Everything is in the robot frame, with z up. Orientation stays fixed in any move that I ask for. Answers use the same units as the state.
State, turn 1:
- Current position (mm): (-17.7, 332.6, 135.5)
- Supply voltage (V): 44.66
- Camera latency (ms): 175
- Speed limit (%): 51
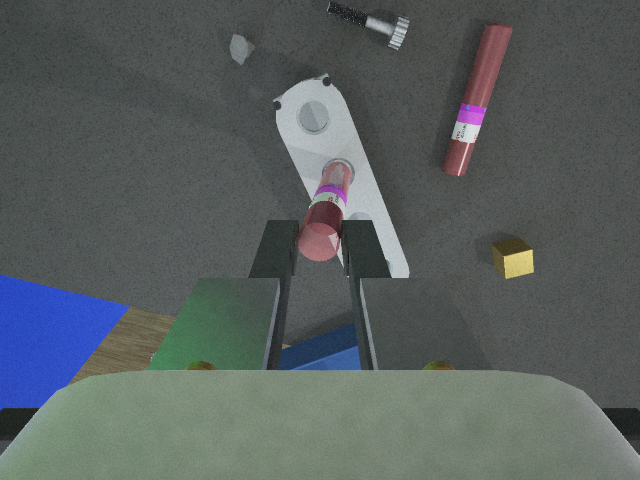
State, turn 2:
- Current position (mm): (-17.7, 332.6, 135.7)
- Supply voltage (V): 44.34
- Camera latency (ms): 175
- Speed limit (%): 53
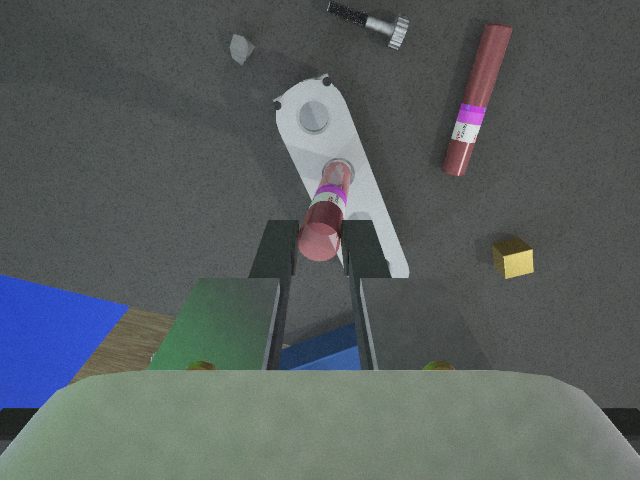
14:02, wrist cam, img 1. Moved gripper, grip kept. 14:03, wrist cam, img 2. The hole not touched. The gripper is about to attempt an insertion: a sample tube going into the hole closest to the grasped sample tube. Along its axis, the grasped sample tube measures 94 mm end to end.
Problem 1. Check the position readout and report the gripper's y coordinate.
332.6
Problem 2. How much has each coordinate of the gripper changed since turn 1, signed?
(0.0, 0.0, 0.2)
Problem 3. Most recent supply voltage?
44.34 V
